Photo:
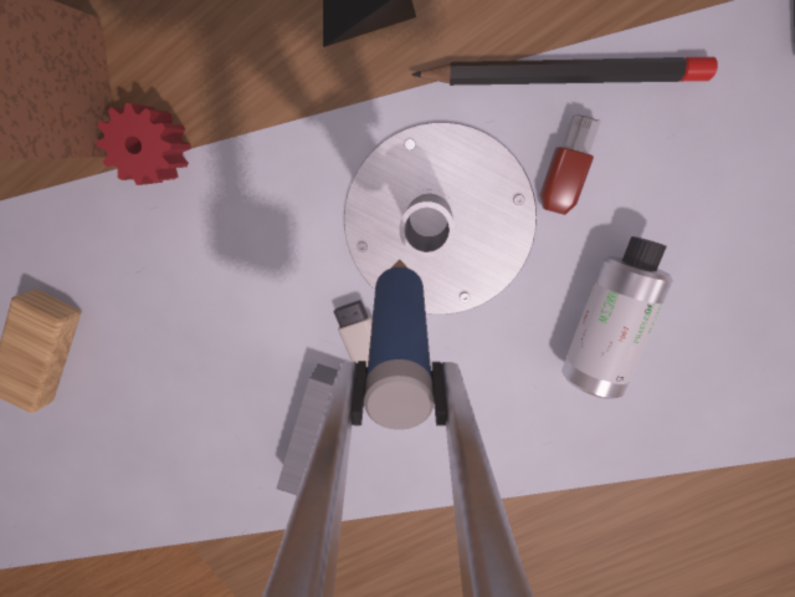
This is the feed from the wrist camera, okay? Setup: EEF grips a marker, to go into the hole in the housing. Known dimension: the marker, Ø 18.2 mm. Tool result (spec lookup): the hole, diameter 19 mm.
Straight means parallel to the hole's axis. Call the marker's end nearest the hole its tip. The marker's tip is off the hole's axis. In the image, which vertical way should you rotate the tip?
Down
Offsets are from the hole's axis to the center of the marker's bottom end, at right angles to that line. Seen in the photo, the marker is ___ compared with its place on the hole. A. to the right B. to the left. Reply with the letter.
B
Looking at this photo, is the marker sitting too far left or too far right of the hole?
It's sitting too far left.
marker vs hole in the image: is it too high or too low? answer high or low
low
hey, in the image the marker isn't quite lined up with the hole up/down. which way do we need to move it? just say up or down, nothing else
up
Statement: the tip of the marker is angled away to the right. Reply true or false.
false
